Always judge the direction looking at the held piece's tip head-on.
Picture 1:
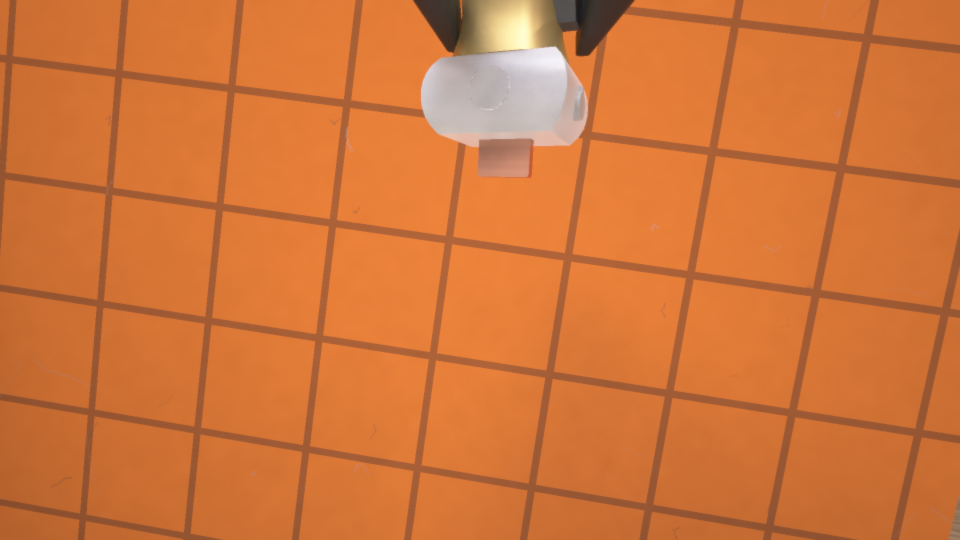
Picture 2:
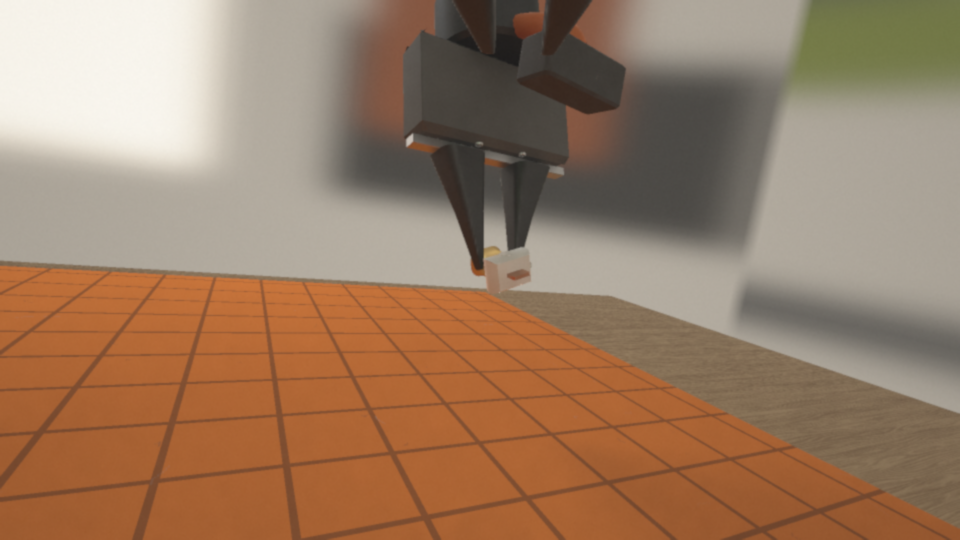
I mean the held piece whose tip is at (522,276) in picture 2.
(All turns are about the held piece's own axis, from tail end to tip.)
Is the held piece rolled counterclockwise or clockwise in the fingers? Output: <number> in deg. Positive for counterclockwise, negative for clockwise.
19.0
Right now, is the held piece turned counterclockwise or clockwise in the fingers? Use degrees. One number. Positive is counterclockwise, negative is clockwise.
19.0
